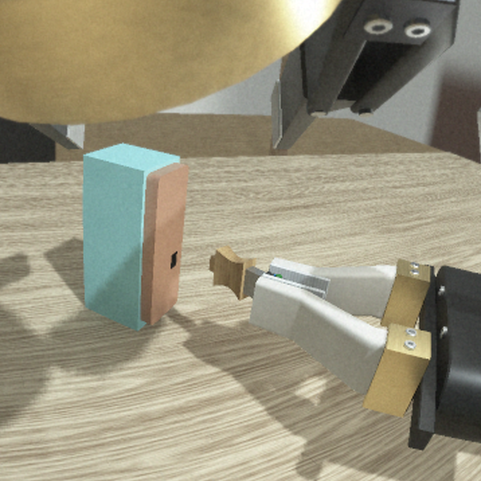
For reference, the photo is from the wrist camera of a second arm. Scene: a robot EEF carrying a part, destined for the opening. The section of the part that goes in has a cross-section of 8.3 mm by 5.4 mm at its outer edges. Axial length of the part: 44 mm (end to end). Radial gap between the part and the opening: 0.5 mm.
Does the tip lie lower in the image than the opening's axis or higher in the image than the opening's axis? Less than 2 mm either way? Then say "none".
Higher
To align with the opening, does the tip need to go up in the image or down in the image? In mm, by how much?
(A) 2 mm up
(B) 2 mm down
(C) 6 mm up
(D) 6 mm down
D
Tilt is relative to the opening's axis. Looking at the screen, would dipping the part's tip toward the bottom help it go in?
Yes
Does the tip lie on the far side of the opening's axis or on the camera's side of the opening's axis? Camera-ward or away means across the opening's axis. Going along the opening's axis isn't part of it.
Camera's side
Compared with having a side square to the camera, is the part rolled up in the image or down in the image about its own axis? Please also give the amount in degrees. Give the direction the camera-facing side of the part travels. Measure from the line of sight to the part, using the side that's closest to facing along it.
Hard to tell from this view: probably between 16° down and 54° down. A closer look or another angle would help.
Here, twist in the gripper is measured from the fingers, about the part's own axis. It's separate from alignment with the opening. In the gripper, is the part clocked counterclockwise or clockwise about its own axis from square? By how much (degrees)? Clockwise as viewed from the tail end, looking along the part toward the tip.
Can't tell exactly from this view: probably between 7° clockwise and 31° counterclockwise. I'd look again from closer, or from another side.
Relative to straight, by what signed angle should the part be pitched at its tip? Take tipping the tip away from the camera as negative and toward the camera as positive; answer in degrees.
+20°
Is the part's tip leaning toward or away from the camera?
It's leaning away from the camera.
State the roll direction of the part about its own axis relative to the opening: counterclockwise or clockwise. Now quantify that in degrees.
Hard to tell from this view: somewhere between 27° clockwise and 11° counterclockwise. I'd look again from closer, or from another side.
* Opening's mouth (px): (173, 260)
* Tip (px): (213, 261)
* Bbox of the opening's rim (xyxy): [170, 250, 177, 269]
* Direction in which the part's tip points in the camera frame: [-0.69, -0.23, 0.68]
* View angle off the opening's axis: 66°
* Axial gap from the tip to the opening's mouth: 28 mm
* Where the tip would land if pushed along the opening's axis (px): (164, 245)
